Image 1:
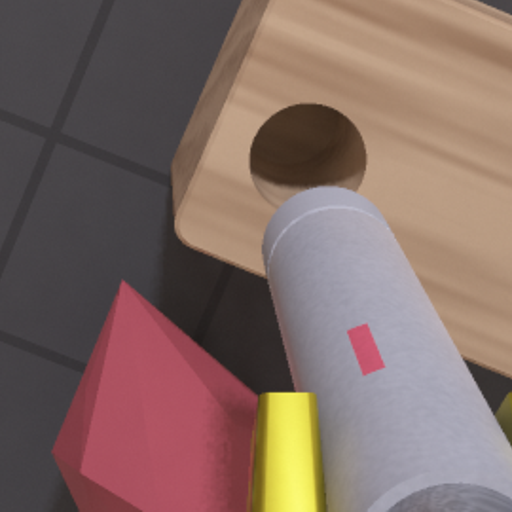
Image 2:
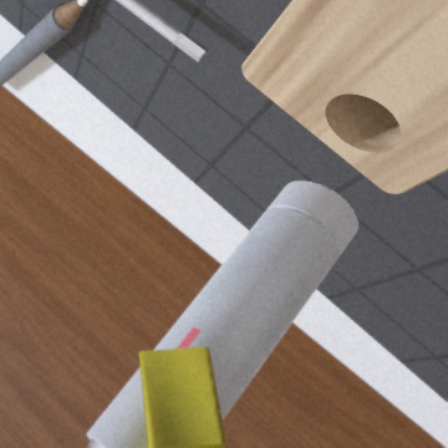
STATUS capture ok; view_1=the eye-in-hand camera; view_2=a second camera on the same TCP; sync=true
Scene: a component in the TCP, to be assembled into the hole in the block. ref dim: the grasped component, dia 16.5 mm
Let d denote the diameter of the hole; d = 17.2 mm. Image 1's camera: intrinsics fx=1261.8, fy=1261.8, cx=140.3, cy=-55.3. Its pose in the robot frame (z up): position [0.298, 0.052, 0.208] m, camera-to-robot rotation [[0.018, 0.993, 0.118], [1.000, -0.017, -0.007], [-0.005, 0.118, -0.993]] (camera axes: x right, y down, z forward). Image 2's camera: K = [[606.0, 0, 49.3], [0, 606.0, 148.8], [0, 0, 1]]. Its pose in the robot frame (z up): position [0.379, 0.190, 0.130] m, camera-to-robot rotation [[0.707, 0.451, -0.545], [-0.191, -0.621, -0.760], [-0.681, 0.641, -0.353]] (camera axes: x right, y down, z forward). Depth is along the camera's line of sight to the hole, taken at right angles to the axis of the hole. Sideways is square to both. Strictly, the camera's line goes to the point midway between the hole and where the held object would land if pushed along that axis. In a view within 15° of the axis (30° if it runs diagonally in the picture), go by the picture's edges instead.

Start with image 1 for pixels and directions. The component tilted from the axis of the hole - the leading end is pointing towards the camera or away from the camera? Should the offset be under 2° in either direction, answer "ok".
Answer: ok
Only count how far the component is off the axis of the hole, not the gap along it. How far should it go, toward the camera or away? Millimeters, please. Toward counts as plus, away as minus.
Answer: +3 mm
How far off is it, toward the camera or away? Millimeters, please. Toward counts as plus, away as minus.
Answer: -3 mm
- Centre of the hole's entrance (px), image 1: [307, 160]
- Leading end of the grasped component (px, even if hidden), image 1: [325, 246]
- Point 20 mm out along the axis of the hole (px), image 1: [327, 204]
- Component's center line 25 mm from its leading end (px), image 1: [359, 331]
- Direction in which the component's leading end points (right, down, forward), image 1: [0.00, -0.13, 0.99]
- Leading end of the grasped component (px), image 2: [321, 206]
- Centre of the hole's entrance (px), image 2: [361, 123]
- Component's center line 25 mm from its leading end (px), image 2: [256, 292]
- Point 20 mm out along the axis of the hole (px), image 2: [315, 181]
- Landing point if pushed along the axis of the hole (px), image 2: [378, 133]
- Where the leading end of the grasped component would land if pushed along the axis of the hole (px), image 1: [302, 187]
